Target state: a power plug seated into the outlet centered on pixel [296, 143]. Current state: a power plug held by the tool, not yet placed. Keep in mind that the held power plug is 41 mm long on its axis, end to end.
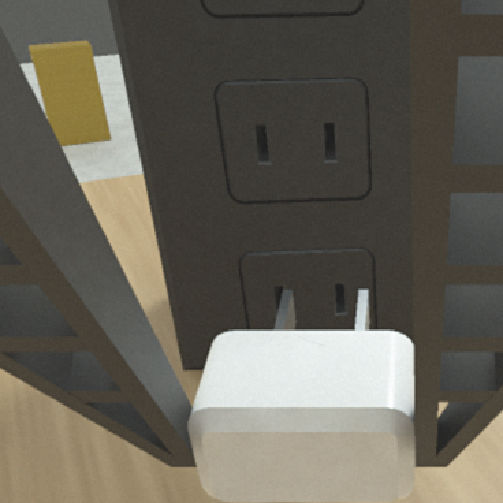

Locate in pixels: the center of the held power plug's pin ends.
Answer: [327, 305]
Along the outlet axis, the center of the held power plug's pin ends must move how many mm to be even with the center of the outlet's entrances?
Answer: 33.6 mm
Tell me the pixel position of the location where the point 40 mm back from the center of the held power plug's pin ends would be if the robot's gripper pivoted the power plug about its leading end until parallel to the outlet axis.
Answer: [327, 442]
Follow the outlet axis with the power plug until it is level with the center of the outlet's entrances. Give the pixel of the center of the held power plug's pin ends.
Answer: [326, 228]
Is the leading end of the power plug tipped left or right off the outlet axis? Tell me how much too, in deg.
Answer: Right, 4°
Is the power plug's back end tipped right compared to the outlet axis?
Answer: No
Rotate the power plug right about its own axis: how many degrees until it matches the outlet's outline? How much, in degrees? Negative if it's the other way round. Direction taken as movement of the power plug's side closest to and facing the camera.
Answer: 0
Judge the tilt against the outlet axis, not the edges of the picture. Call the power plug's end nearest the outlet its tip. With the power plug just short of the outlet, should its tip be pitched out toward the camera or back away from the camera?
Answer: Back away from the camera
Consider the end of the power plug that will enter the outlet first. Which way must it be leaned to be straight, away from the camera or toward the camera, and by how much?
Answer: Away from the camera, 5°
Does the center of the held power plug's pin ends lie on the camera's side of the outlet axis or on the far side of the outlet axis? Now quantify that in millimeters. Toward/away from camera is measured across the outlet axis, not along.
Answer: Far side, 16.2 mm
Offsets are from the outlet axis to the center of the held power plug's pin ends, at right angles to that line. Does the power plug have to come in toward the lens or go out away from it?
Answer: in
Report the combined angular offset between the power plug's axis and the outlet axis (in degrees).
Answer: 7°
